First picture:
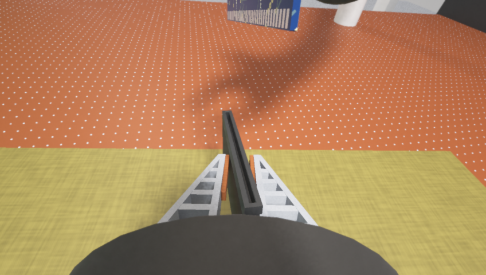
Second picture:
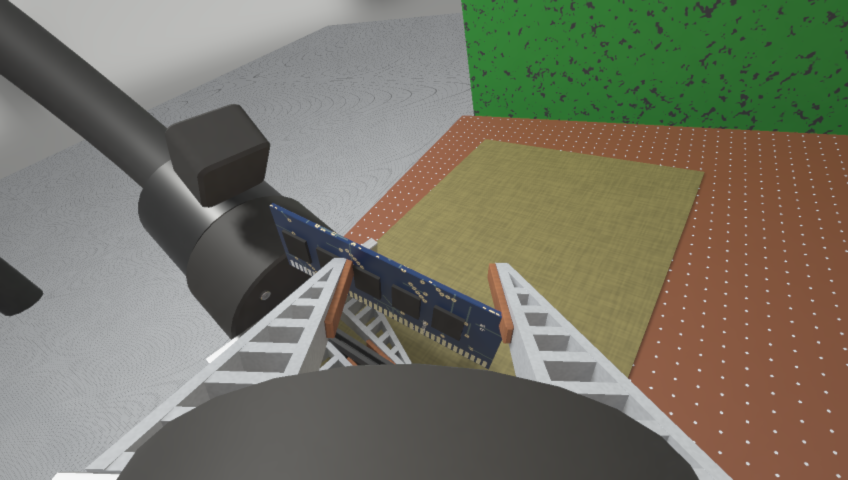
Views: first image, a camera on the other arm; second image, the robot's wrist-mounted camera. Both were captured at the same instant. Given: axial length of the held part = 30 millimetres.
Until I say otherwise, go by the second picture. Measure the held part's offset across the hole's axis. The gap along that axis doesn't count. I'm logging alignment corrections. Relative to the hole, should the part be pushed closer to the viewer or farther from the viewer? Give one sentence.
It should be pushed closer to the viewer.

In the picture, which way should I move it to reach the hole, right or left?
right

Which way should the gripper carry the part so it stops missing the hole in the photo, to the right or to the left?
It should carry it to the right.

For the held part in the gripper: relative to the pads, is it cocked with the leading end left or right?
left

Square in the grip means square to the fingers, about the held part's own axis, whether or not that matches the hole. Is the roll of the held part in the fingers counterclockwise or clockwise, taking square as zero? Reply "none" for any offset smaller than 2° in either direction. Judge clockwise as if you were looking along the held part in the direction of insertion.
clockwise

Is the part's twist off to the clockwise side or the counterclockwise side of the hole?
counterclockwise
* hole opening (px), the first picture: [235, 142]
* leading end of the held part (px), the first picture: [247, 23]
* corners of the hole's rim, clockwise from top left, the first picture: [225, 112], [229, 112], [255, 199], [248, 200]
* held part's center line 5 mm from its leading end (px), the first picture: [247, 7]
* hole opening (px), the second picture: [399, 375]
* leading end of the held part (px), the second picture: [381, 310]
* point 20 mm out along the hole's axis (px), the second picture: [399, 356]
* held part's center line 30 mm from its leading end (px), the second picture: [378, 256]
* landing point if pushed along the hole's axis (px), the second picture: [385, 372]
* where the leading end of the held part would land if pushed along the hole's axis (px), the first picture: [242, 148]

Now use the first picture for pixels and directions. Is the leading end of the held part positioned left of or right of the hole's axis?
right

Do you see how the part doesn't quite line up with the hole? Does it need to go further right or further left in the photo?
It needs to go further left.
